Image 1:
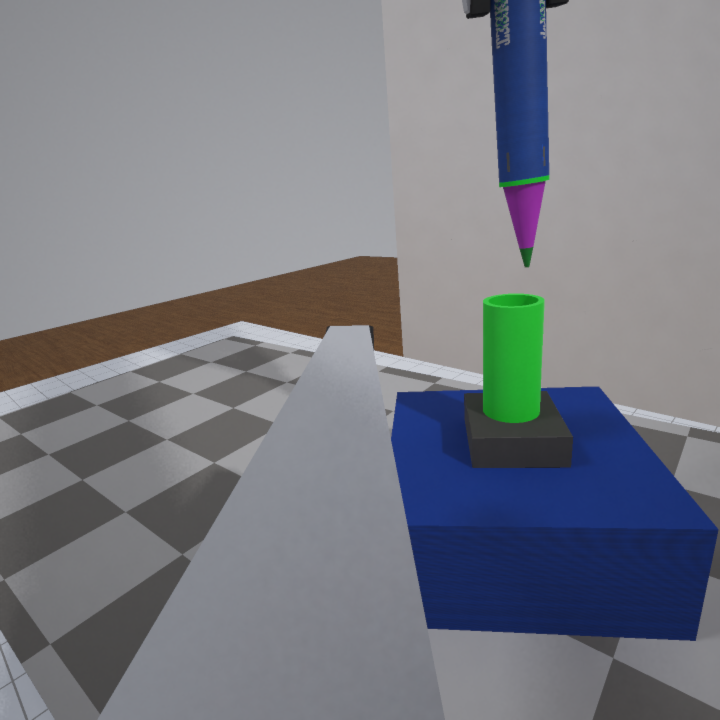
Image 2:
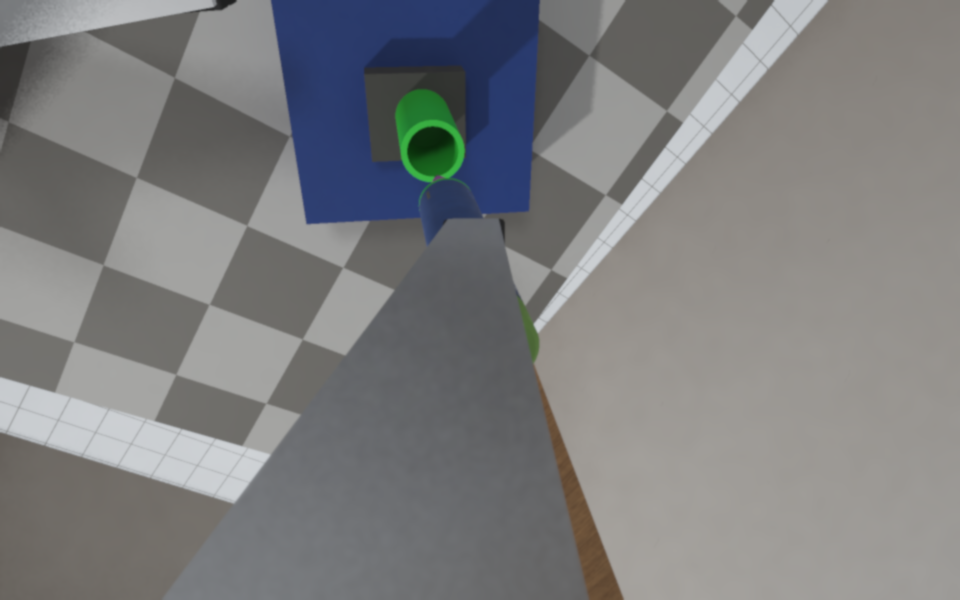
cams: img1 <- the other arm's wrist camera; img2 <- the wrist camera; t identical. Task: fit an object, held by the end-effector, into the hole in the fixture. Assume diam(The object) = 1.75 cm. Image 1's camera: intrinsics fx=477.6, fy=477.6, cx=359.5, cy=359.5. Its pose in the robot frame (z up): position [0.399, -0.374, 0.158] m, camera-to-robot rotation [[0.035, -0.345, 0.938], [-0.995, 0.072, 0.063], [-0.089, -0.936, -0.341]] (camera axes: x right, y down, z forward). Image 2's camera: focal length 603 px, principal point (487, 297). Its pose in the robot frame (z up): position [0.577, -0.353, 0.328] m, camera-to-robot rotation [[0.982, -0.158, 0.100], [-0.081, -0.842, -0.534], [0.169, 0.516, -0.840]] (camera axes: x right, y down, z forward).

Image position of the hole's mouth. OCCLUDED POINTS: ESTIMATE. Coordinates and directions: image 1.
(513, 300)

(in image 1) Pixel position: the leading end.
(527, 267)

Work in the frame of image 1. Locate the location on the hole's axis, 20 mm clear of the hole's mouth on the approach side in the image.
(514, 249)

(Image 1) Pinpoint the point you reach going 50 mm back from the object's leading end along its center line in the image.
(521, 126)

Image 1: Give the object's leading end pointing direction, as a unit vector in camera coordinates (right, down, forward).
[0.15, 0.93, 0.33]

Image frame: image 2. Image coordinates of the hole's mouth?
(432, 151)

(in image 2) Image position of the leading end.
(437, 176)

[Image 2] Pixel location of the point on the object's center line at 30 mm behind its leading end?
(446, 204)

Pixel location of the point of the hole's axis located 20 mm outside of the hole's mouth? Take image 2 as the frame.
(438, 170)

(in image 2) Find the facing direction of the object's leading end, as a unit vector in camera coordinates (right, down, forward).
[-0.17, -0.46, 0.87]

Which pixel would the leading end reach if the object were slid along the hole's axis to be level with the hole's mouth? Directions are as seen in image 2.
(434, 164)

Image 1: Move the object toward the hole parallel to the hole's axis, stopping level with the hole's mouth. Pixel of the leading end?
(526, 299)

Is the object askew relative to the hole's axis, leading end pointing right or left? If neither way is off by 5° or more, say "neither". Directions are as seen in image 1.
neither

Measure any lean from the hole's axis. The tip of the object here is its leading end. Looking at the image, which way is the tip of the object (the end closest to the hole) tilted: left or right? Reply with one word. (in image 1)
right

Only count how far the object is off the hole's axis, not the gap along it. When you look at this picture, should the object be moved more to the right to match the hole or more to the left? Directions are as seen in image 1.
left

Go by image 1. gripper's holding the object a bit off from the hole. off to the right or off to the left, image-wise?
to the right
